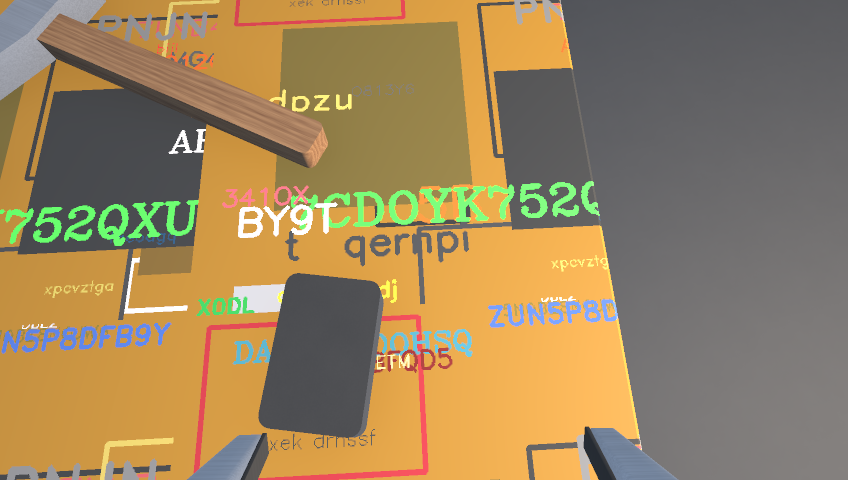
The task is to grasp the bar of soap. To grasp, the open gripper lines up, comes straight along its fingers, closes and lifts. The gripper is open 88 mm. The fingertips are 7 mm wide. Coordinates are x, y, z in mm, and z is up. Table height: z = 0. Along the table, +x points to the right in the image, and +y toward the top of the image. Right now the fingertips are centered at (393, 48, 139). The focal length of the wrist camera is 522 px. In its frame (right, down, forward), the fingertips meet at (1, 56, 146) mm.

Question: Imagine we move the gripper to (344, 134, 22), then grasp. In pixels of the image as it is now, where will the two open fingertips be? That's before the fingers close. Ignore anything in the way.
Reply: (256, 268) and (417, 265)

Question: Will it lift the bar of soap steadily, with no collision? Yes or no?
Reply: No

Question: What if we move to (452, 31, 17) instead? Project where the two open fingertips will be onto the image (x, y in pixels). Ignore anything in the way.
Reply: (457, 474) and (638, 470)

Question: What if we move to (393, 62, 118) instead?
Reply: (291, 393) and (560, 388)

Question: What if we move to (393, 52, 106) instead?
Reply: (297, 427) and (554, 422)

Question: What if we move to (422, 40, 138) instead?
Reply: (372, 470) and (691, 463)

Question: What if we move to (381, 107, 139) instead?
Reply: (249, 241) and (525, 236)

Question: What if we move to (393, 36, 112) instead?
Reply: (288, 478) and (563, 472)
